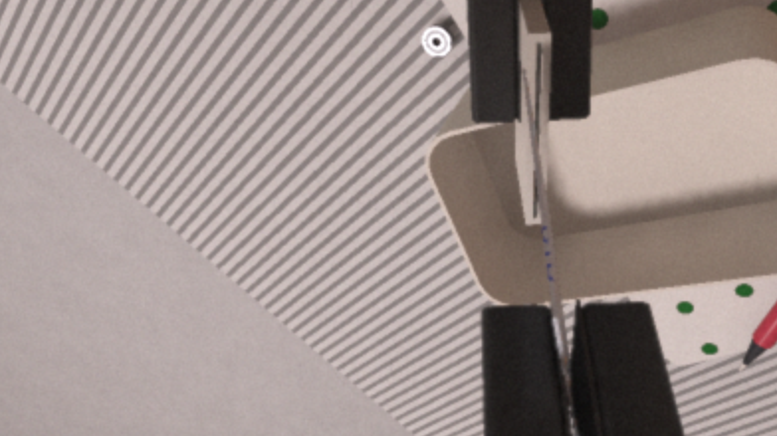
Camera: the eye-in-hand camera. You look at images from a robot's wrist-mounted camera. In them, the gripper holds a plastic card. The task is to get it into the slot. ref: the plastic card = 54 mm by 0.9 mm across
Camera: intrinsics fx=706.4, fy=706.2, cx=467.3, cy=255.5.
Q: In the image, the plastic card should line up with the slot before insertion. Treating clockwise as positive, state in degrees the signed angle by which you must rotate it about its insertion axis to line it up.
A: +9°

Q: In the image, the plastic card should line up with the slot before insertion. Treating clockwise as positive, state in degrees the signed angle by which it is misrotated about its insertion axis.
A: -9°

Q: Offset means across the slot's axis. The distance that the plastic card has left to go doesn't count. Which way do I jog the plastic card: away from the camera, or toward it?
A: toward

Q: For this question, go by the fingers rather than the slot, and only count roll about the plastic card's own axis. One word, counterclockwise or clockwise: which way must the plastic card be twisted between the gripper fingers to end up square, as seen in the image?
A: clockwise

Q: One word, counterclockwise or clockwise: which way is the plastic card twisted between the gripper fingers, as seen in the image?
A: counterclockwise

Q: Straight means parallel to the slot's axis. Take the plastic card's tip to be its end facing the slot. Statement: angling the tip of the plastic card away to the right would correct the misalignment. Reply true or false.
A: false

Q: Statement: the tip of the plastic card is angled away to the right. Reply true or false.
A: true

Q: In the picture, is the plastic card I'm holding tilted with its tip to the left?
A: No

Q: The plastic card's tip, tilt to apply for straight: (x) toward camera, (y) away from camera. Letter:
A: y

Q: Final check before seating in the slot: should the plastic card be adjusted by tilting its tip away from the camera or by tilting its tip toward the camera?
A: It should be adjusted by tilting its tip 4° away from the camera.
